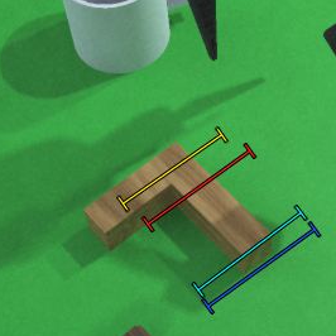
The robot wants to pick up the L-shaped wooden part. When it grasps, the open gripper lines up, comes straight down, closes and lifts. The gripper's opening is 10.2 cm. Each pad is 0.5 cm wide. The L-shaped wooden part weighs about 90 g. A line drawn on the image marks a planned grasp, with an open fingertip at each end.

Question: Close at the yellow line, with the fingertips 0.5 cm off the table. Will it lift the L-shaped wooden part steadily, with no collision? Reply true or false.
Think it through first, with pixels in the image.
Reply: Open fingertips: (123, 203) and (221, 134)
Way in: a finger hits the L-shaped wooden part at (116, 192).
Answer: false
